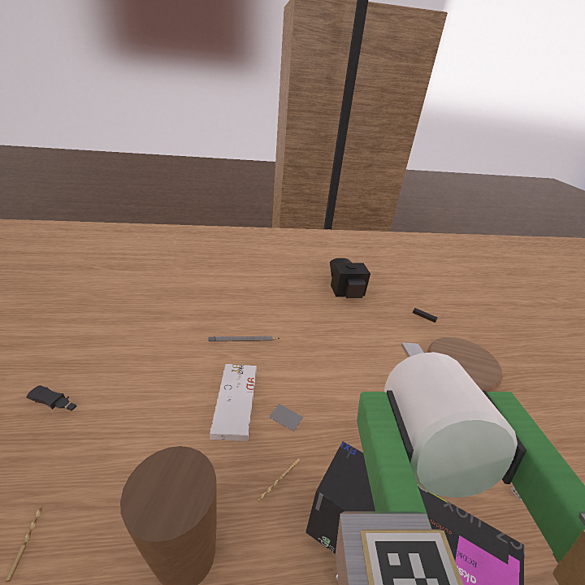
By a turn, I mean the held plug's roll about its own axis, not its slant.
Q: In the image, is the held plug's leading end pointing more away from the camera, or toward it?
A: Away
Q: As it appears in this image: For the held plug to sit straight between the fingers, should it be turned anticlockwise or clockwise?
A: Anticlockwise
